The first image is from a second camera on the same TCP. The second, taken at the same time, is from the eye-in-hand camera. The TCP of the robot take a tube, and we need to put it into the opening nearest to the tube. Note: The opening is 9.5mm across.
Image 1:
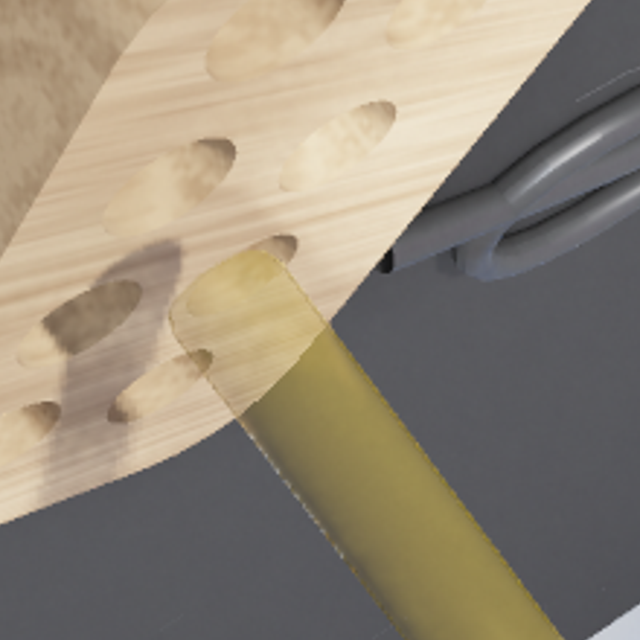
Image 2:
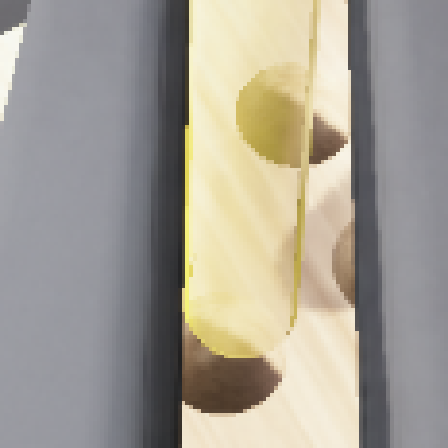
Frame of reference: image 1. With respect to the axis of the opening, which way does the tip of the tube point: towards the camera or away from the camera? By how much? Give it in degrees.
0°

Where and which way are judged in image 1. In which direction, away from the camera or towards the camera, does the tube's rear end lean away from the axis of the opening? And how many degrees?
0°
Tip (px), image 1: [218, 286]
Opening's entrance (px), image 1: [170, 187]
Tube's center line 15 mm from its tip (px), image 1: [370, 488]
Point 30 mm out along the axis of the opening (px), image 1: [471, 590]
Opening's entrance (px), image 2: [222, 352]
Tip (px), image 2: [240, 310]
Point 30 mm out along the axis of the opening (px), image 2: [231, 108]
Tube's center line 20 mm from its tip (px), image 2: [248, 145]
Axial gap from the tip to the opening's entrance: 6.3 mm
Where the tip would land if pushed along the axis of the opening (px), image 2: [238, 357]
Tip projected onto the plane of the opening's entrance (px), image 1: [153, 199]

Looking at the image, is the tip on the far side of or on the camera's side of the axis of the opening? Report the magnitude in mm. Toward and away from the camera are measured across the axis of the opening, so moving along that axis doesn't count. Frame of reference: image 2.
0.3 mm to the camera's side
